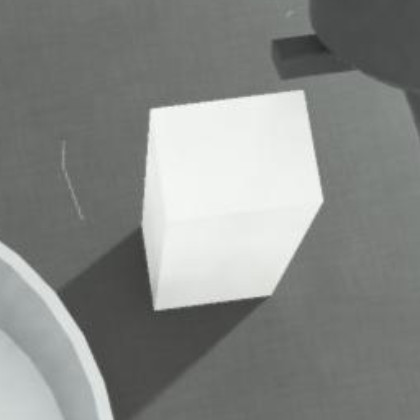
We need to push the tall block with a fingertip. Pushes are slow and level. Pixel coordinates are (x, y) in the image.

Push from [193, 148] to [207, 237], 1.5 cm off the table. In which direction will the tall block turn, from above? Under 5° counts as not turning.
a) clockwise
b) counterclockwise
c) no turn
c

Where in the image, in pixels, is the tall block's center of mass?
[218, 214]

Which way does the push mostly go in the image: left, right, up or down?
down
